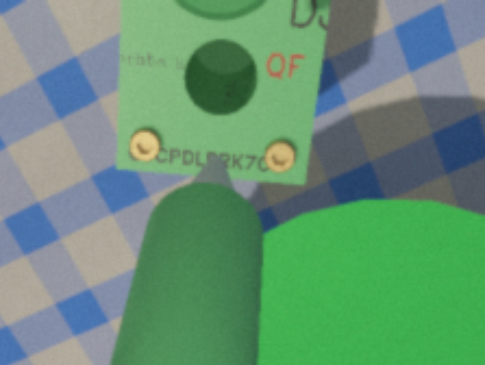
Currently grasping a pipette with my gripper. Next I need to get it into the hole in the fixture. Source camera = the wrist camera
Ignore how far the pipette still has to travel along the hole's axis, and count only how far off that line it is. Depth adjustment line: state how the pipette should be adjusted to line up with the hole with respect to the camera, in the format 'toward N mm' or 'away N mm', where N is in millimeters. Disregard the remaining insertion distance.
away 1 mm
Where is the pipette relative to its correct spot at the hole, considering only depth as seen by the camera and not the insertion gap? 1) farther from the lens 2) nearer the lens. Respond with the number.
2
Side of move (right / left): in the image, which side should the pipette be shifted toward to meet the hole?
Left
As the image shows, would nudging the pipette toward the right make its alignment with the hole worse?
Yes
